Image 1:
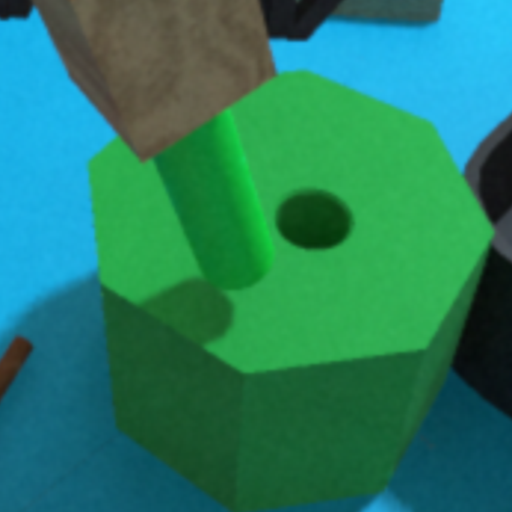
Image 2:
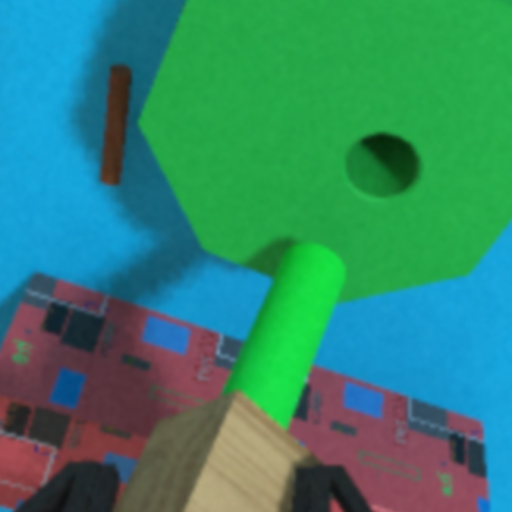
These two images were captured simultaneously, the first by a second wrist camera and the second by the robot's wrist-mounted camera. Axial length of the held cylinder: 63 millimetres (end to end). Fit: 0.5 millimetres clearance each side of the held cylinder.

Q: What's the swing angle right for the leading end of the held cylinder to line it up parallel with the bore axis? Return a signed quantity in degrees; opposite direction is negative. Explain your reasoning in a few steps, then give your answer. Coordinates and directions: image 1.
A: Leading end at (236, 256)
30 mm back along its center line: (186, 124)
If it were straight, that would be at (243, 105)
The difference has a component of 53.7 px left
At about 7.92 px/mm, that's 53.7 / 7.92 = 6.8 mm
Its tail end leans asin(6.8 / 30) = 13° that way, so its leading end points right
So: -13

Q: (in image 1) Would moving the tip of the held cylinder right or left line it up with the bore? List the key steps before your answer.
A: Leading end at (236, 256), bore at (312, 218)
Gap along the axis ≈ 7.4 mm
Pushed straight in, it lands at (234, 287)
Its miss has a component of 71.0 px left
Scale that way ≈ 6.37 px/mm
Offset = 71.0 / 6.37 = 11.1 mm
So: right

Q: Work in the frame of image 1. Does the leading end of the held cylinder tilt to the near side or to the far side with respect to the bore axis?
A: far side

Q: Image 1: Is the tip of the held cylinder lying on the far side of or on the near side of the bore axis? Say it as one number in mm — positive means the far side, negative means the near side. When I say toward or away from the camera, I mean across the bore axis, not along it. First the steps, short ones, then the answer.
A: Image 1: leading end at (236, 256), bore at (312, 218)
Image 2: leading end at (314, 267), bore at (381, 168)
Let g be the gap along the axis, d the offset away from image 1's camera, and s the offset to the right in image 1
s ≈ -11.1 mm
In image 1 it looks -7.3 mm out along the axis: 0.66 g + 0.75 d + 0.04 s = -7.3
In image 2 it looks 17.1 mm out along the axis: 0.53 g - 0.85 d + 0.01 s = 17.1
Solving: g = 7.4 mm, d = -15.6 mm
So: -15.6
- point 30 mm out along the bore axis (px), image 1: (330, 79)
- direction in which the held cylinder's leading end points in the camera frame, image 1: [0.28, 0.70, 0.66]
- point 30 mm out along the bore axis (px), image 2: (379, 279)
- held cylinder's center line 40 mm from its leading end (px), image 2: (237, 450)
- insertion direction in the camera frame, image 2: [0.01, -0.70, 0.71]
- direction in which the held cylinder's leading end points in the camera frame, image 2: [0.24, -0.76, 0.61]
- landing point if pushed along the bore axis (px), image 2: (317, 242)
